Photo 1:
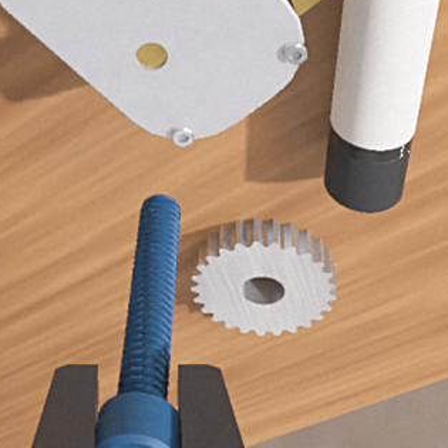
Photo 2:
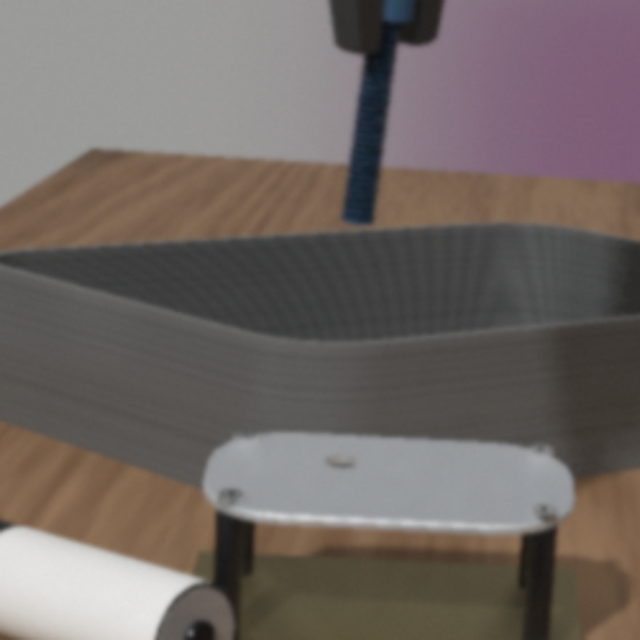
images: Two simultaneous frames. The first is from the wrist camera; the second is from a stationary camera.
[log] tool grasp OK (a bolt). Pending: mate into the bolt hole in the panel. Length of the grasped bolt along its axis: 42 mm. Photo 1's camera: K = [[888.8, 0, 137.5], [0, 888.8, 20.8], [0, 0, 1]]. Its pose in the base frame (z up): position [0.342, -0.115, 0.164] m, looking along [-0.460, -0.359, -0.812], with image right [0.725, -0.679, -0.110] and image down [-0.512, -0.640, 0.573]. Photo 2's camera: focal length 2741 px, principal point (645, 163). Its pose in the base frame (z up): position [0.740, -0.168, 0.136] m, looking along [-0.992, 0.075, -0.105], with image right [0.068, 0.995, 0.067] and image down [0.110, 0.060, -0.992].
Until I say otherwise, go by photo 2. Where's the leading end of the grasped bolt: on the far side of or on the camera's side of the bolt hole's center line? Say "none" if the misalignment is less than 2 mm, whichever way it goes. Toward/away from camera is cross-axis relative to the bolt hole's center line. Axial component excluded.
none
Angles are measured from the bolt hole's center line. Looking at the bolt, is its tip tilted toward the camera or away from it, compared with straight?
toward
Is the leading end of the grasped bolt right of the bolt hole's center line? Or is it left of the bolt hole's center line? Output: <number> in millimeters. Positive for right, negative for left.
0.4
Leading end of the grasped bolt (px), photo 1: (160, 208)
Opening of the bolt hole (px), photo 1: (151, 56)
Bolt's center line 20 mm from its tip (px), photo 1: (150, 311)
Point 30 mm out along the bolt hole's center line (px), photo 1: (154, 153)
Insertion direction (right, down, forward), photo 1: [0.00, -0.49, 0.87]
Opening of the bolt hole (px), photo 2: (342, 461)
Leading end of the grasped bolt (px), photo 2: (357, 221)
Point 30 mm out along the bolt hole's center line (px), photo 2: (350, 299)
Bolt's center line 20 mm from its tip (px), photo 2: (372, 108)
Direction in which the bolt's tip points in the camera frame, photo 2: [-0.15, 0.97, 0.20]
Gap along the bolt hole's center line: 44.6 mm
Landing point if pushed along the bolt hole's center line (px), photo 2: (344, 463)
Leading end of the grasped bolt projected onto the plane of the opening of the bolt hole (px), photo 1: (154, 51)
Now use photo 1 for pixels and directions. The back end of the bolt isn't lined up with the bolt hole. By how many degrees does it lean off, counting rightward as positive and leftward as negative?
-5°
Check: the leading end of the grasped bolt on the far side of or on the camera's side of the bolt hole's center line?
Camera's side
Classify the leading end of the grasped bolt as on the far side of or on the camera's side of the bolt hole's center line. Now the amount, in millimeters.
1.1 mm to the camera's side
